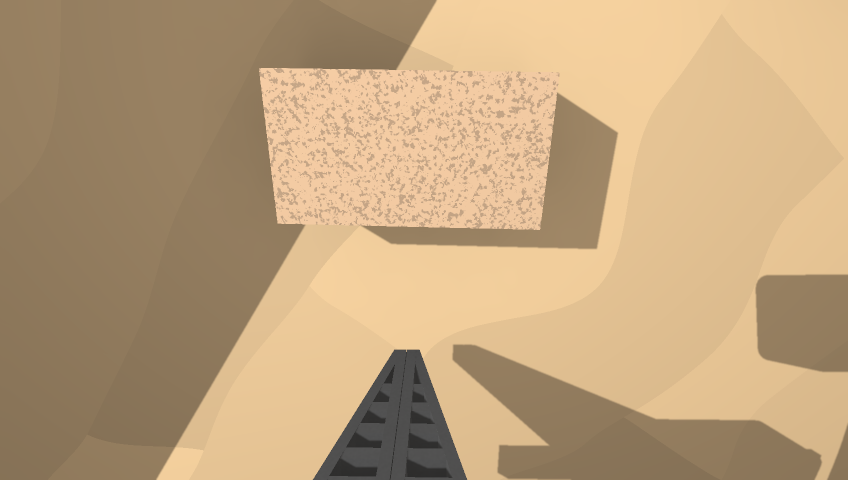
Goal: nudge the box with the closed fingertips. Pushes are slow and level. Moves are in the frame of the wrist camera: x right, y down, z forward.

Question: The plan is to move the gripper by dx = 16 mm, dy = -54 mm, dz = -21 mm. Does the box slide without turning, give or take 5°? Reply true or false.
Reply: false

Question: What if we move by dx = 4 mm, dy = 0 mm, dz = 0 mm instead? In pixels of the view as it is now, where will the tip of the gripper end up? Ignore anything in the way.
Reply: [420, 358]

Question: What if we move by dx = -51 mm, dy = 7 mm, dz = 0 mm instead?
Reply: [249, 380]

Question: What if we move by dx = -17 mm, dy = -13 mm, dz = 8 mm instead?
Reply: [358, 314]

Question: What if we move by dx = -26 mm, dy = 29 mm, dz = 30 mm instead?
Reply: [345, 408]

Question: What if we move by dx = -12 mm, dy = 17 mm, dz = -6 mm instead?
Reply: [366, 420]

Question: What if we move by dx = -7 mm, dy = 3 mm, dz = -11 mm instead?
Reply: [382, 378]

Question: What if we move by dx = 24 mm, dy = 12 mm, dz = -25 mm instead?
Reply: [494, 432]
